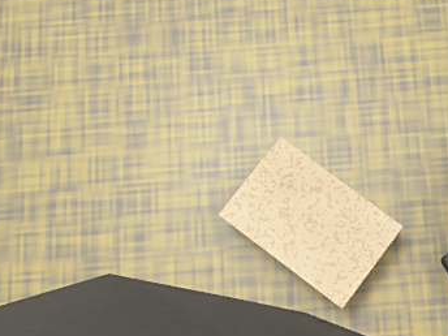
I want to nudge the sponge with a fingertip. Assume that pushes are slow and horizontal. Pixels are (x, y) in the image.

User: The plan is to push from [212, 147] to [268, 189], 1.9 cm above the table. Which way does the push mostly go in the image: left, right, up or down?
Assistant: right

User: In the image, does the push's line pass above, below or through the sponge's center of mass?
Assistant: Through it

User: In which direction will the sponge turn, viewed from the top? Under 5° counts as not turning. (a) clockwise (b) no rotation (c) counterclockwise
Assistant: b
